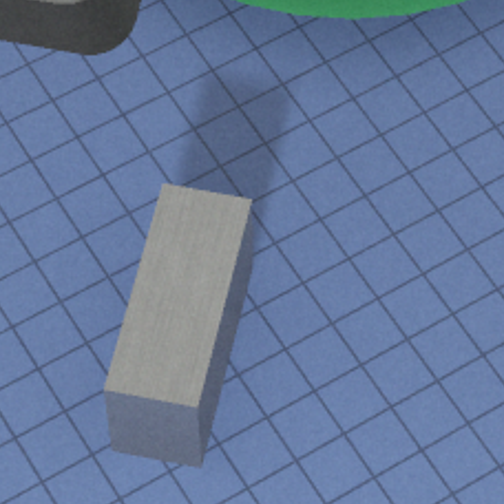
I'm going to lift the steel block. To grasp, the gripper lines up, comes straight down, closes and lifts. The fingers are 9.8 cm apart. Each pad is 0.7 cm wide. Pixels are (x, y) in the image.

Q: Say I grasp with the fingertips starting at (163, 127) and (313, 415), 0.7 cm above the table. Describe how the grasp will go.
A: It slips out as the fingers close.
